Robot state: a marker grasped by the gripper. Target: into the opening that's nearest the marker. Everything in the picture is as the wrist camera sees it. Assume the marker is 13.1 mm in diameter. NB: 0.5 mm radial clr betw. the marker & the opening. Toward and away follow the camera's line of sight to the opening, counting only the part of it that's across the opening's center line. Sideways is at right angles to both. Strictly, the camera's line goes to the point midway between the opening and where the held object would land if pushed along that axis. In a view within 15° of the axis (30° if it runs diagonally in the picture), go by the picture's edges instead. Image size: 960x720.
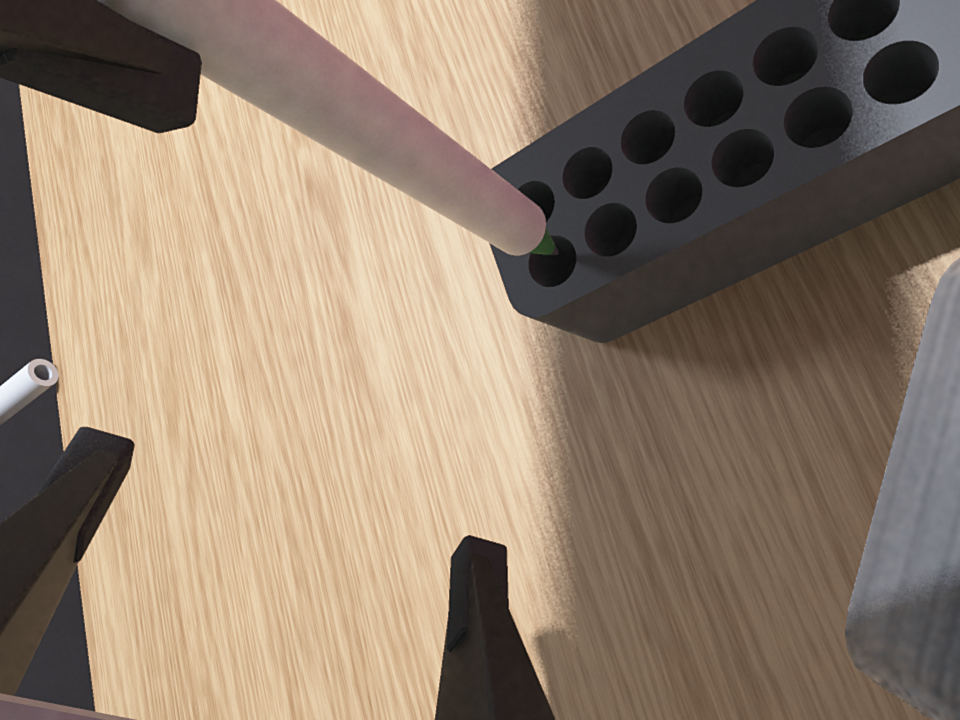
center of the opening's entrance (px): (552, 261)
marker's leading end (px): (556, 252)
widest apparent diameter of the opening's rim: 54 px
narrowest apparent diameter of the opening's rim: 46 px
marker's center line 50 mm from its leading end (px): (464, 190)
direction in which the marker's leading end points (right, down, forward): [0.46, 0.12, 0.88]
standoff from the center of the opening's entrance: 3.3 mm
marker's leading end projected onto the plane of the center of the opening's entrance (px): (561, 255)

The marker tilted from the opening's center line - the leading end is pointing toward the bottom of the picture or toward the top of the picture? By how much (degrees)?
down, 2°

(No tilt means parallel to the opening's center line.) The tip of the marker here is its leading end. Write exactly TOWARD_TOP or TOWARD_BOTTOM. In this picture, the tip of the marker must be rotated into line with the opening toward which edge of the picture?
TOWARD_TOP

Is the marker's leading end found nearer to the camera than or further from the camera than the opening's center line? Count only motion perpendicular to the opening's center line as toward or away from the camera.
nearer

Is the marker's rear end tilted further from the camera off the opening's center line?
no

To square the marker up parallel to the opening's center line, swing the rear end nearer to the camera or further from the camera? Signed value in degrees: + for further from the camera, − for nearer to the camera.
+2

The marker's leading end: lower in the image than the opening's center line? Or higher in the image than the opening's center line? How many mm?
higher, 2.5 mm

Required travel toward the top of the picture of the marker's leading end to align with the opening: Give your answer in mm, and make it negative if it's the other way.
-2.5
